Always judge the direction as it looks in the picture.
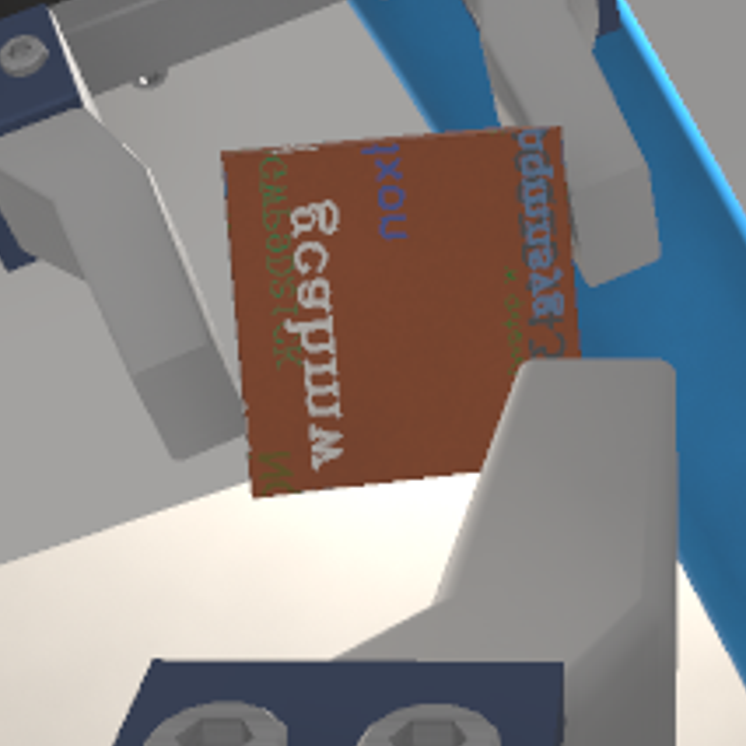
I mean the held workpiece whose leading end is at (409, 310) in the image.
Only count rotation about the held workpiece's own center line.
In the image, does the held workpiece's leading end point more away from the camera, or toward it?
Toward
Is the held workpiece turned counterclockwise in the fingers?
No
